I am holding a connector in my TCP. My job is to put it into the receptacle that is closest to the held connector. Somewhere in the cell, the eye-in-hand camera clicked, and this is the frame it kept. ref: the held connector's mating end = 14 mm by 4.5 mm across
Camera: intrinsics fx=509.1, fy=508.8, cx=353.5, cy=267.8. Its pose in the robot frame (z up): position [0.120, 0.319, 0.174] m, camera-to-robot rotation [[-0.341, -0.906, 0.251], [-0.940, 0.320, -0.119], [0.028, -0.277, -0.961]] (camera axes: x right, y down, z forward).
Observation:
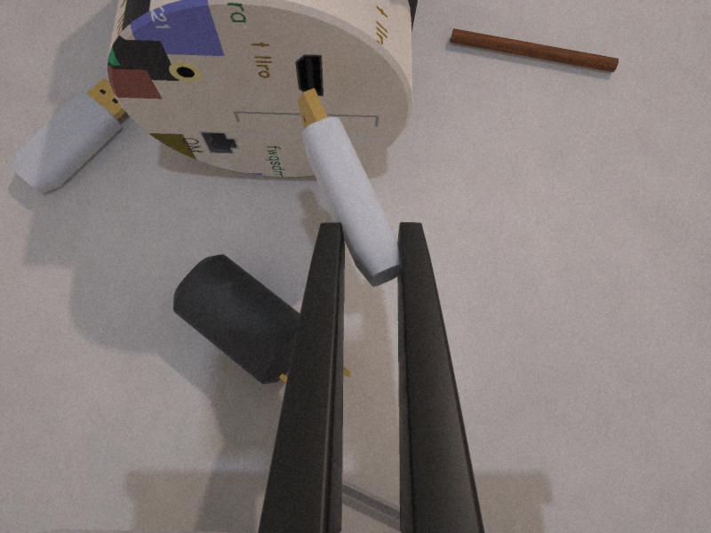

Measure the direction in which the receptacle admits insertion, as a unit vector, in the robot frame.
[0.93, -0.36, 0.00]
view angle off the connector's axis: 58 degrees
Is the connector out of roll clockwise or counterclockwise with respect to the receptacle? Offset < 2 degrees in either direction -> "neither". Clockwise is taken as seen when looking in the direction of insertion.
counterclockwise
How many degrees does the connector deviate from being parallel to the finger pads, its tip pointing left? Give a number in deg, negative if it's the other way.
24
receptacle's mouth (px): (309, 76)
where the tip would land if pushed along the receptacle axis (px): (309, 73)
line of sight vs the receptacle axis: 53 degrees
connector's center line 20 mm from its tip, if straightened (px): (304, 184)
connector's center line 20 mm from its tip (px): (341, 178)
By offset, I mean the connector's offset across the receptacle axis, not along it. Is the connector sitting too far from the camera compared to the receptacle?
No
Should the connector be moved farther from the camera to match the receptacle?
Yes
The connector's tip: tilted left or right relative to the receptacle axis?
left
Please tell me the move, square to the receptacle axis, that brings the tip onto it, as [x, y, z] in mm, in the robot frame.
[0.0, 0.1, -1.2]
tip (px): (308, 108)
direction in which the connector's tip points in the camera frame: [-0.40, -0.89, 0.24]
